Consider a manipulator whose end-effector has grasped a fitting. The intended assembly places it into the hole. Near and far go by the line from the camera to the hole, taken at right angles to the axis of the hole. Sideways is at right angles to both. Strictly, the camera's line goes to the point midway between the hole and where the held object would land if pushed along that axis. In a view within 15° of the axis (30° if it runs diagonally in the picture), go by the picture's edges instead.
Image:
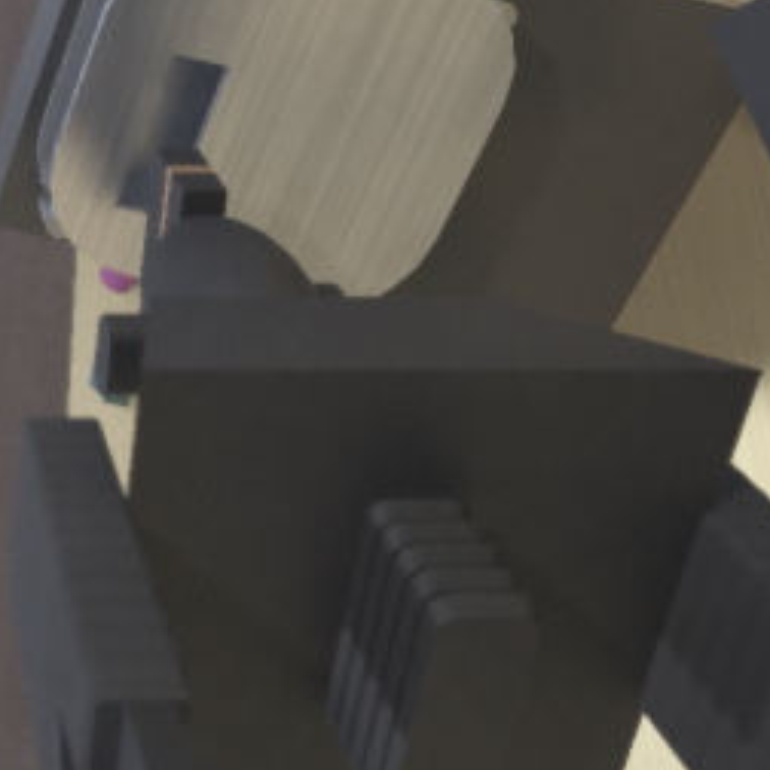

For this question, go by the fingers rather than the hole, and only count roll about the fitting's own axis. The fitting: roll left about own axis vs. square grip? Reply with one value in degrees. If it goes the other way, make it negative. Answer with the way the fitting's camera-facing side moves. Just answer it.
0
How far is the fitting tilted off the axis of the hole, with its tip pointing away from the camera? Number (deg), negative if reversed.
0
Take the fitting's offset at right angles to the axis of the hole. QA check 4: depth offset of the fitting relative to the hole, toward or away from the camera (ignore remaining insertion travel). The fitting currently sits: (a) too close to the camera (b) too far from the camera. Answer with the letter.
b
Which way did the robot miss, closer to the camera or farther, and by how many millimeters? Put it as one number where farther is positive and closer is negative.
+3.7 mm
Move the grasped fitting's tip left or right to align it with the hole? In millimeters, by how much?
Right, 6.8 mm
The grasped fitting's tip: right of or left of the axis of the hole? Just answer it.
Left
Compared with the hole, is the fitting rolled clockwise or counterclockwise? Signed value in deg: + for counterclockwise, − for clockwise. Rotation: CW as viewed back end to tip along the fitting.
14
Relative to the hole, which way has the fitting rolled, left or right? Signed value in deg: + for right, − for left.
-14
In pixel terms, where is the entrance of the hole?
(171, 138)
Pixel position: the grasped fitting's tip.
(165, 216)
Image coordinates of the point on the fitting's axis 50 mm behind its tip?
(329, 503)
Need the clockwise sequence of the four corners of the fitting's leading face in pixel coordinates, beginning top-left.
(154, 148), (193, 148), (176, 282), (139, 282)
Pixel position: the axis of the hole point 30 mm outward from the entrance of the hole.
(250, 256)
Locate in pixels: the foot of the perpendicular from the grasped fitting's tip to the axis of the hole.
(196, 176)
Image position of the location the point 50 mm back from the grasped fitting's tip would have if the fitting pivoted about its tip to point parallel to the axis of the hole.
(329, 503)
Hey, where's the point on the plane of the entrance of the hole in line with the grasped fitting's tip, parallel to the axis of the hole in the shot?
(143, 177)
